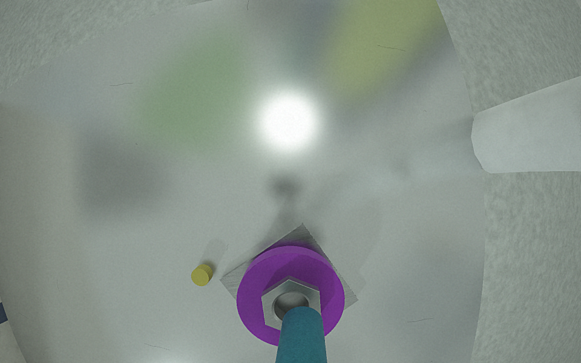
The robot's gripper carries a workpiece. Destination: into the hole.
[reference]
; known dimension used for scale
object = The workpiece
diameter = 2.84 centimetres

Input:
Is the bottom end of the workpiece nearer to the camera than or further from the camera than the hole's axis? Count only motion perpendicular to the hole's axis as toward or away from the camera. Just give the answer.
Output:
Nearer
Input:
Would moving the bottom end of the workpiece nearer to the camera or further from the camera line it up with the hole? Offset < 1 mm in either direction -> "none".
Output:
Further
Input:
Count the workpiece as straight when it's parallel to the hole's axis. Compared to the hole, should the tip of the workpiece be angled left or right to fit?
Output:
Left.
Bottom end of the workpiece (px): (302, 323)
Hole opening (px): (291, 309)
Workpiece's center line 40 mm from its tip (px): (301, 358)
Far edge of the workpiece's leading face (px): (303, 338)
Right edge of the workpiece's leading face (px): (322, 321)
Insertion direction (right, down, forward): [-0.02, 0.02, 1.00]
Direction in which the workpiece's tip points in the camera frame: [0.06, -0.01, 1.00]
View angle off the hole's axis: 27 degrees
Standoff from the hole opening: 0.0283 m
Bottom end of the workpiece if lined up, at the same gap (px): (292, 326)
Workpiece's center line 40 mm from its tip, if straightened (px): (307, 356)
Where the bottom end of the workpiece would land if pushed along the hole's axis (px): (300, 306)
